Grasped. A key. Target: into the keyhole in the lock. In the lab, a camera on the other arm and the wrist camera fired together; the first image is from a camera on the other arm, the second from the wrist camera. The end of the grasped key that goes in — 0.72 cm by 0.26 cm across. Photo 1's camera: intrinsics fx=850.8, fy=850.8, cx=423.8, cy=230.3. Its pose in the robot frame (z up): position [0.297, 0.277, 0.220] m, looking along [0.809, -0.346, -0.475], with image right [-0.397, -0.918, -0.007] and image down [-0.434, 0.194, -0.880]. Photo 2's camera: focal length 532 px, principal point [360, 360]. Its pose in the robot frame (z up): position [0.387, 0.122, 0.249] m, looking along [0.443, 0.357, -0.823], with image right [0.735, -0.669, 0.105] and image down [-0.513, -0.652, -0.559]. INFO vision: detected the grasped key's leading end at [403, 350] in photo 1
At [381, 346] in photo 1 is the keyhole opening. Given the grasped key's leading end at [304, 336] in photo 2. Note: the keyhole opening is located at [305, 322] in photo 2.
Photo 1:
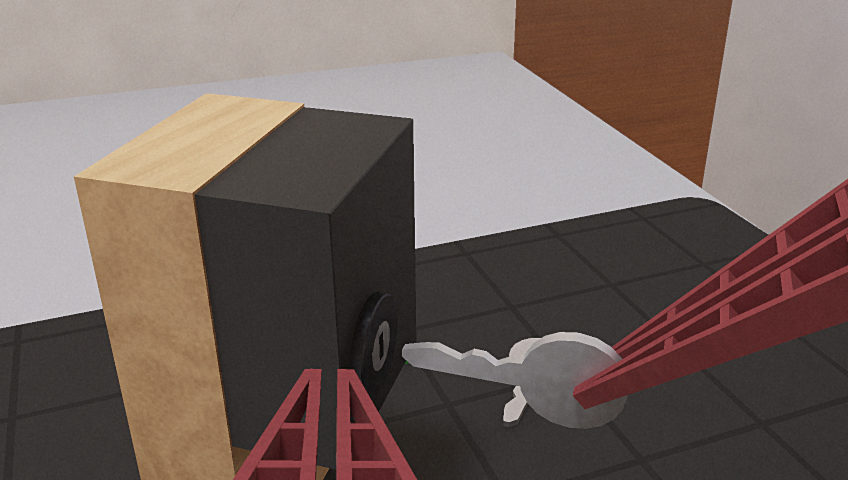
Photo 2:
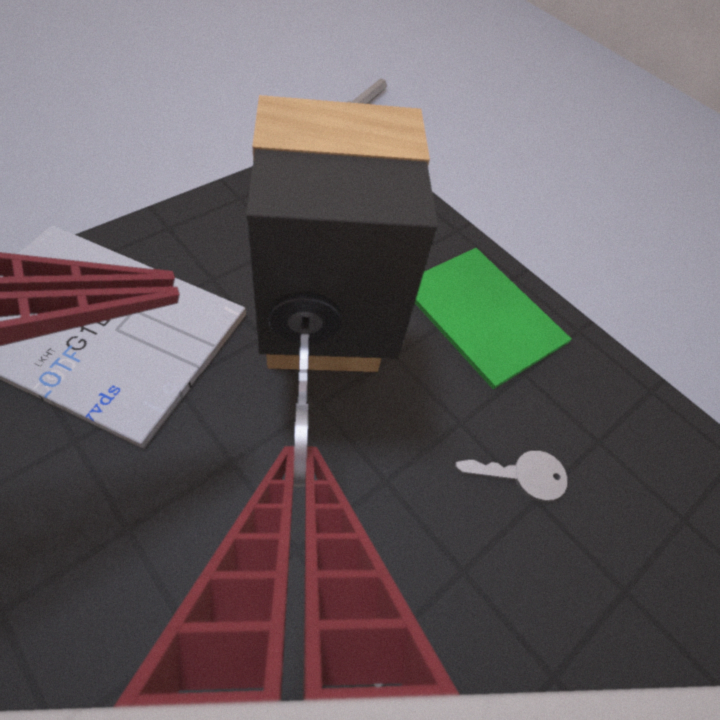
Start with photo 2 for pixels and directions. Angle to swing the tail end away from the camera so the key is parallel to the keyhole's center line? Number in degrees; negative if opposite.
0.0
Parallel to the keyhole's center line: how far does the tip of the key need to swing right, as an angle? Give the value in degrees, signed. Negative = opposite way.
-0.2
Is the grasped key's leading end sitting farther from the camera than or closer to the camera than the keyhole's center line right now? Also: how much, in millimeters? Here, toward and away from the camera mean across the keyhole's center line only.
farther, 0.1 mm
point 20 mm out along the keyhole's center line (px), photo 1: [455, 359]
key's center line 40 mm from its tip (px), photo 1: [557, 378]
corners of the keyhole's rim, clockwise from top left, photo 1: [382, 330], [383, 354], [379, 361], [378, 337]
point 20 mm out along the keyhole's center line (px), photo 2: [303, 367]
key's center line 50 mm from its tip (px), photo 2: [300, 462]
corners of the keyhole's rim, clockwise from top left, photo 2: [301, 316], [309, 316], [308, 329], [301, 328]
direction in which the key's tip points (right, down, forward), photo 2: [-0.03, -0.83, 0.56]
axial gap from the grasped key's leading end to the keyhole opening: 6.2 mm
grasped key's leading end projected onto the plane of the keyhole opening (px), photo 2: [305, 323]
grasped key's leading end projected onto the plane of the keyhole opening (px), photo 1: [381, 346]
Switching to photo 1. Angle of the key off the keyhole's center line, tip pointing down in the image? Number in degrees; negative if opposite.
-0.1
